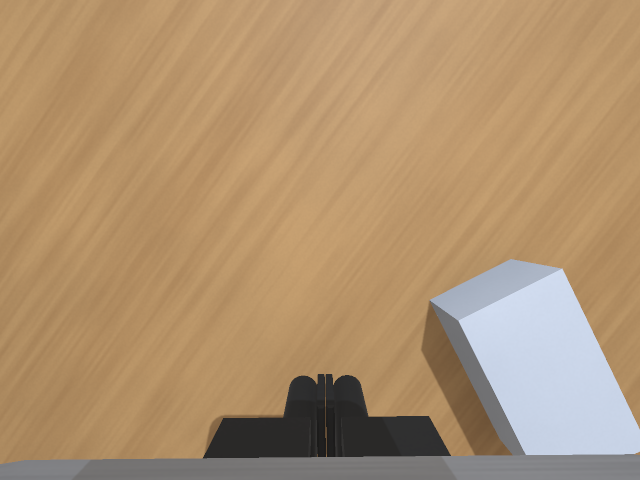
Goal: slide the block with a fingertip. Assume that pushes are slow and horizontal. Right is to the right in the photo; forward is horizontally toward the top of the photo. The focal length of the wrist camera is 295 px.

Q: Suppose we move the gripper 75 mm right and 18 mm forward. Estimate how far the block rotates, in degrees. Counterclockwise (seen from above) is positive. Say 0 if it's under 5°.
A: -50

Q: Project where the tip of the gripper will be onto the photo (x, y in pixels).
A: [576, 342]

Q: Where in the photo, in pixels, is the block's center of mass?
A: [526, 365]

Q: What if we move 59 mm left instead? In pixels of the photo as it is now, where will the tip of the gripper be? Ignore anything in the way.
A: [131, 398]
